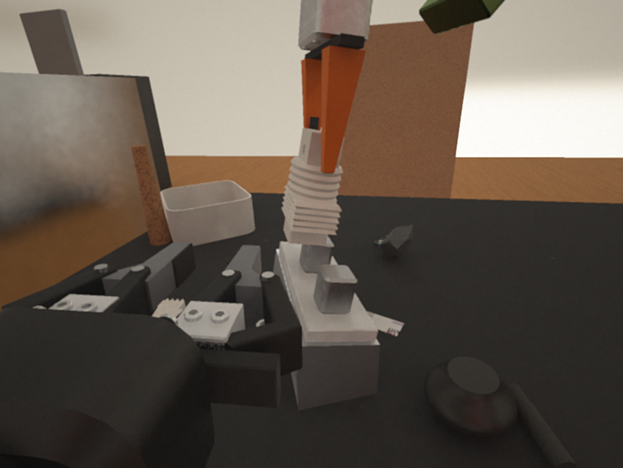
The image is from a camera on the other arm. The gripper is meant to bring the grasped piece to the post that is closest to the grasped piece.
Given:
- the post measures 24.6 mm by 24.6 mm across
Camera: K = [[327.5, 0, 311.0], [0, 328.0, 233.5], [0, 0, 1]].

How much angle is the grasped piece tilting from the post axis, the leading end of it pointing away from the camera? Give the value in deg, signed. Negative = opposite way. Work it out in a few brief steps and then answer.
If it were straight, the grasped piece would be seen about 69° from end-on
It's seen about 69° from end-on
Its back end leans 69 - 69 = 0°
So: 0
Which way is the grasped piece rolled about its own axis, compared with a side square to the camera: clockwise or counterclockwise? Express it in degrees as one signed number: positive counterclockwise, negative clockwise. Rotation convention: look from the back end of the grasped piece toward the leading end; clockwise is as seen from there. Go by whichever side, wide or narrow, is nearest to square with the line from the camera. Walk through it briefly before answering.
Across its leading end, its midline runs from [285, 235] to [321, 238]
Square to the camera, that would run from [285, 234] to [322, 240]
So it's rolled about 15° counterclockwise
So: 15
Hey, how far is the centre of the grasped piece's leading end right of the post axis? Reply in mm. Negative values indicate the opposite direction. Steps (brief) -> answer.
Leading end at [303, 237], post at [318, 238]
Gap along the axis ≈ 0.4 mm
Pushed straight on, it lands at [303, 237]
Its miss has a component of 14.9 px left
Scale that way ≈ 1.14 px/mm
Offset = 14.9 / 1.14 = 13.1 mm
So: -13.1
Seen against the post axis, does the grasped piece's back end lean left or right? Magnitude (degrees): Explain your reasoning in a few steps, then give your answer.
Leading end at [303, 237]
50 mm back along its center line: [313, 181]
If it were straight, that would be at [313, 181]
The difference has a component of 0.7 px right
At about 1.22 px/mm, that's 0.7 / 1.22 = 0.6 mm
Its back end leans asin(0.6 / 50) = 1° that way, so its leading end points left
So: 1° right
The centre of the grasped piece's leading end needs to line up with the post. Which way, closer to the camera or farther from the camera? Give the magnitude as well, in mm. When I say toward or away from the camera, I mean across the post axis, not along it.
Unclear from this view: somewhere between 1.0 mm farther and 11.0 mm farther. I'd look again from closer, or from another side.
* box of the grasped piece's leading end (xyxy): [283, 228, 326, 246]
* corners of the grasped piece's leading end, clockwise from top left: [283, 228], [317, 232], [326, 246], [288, 243]
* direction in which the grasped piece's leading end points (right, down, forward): [-0.17, 0.92, 0.34]
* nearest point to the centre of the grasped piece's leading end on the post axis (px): [318, 238]
